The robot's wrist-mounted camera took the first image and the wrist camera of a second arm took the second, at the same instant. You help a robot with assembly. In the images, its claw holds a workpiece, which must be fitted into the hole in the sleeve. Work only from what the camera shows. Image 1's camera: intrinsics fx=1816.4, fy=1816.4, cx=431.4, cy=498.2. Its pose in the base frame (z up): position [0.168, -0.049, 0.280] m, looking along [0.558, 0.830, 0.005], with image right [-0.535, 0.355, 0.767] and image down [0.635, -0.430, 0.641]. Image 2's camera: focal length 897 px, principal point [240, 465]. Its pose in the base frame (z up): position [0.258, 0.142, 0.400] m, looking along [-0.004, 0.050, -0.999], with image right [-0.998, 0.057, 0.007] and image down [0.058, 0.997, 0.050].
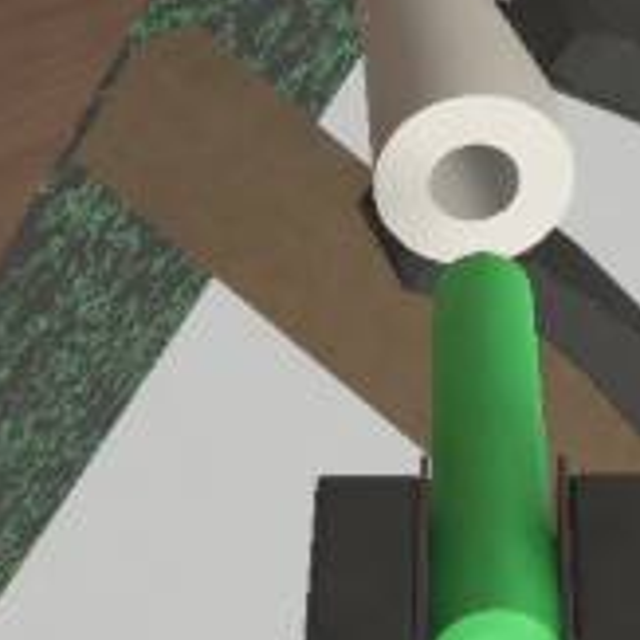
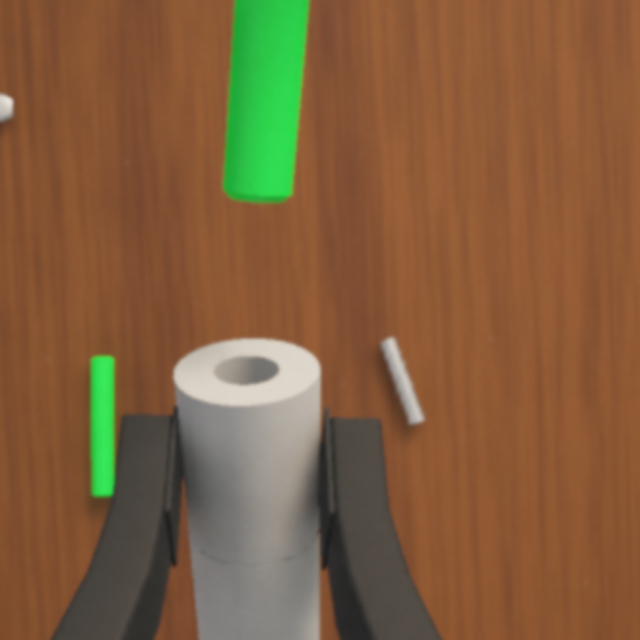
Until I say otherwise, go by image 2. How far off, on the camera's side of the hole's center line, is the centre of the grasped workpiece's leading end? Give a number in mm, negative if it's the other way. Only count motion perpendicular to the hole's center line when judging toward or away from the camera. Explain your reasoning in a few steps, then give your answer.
Image 2: tip at [256, 199], hole at [246, 370]
Image 1: tip at [481, 291], hole at [474, 183]
Let g be the gap along the axis, d the offset away from image 2's camera, and s the offset to the right in image 2
s ≈ 2.5 mm
In image 2 it looks 23.8 mm out along the axis: 0.89 g + 0.45 d = 23.8
In image 1 it looks 10.6 mm out along the axis: 0.57 g - 0.56 d - 0.61 s = 10.6
Solving: g = 24.9 mm, d = 3.7 mm
Answer: -3.7

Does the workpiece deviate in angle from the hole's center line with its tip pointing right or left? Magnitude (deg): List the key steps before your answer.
Tip at [256, 199]
20 mm back along its center line: [268, 43]
If it were straight, that would be at [250, 44]
The difference has a component of 18.1 px right
At about 7.65 px/mm, that's 18.1 / 7.65 = 2.4 mm
Its rear end leans asin(2.4 / 20) = 7° that way, so its tip points left
Answer: left, 7°

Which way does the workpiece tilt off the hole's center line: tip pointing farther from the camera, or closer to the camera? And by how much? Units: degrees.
closer, 10°

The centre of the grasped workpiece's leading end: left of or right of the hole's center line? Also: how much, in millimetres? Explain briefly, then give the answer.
Tip at [256, 199], hole at [246, 370]
Gap along the axis ≈ 24.9 mm
Pushed straight in, it lands at [262, 359]
Its miss has a component of 16.2 px right
Scale that way ≈ 6.48 px/mm
Offset = 16.2 / 6.48 = 2.5 mm
Answer: right, 2.5 mm
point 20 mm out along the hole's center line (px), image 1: [491, 293]
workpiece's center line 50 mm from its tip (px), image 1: [493, 585]
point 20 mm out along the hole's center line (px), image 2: [240, 242]
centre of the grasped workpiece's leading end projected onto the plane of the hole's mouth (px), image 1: [460, 152]

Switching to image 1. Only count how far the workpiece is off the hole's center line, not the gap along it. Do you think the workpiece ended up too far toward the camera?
Yes

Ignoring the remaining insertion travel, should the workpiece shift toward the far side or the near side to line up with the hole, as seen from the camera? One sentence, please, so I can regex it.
It should shift toward the far side.
